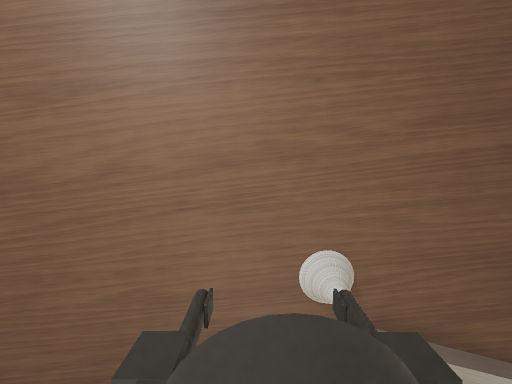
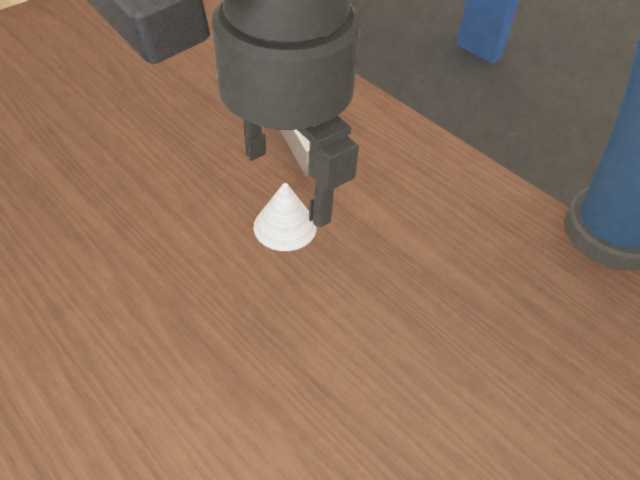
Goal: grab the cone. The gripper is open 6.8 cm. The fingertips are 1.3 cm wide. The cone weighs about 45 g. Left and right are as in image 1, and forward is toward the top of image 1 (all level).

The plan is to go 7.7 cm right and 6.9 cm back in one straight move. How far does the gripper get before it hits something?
All the way
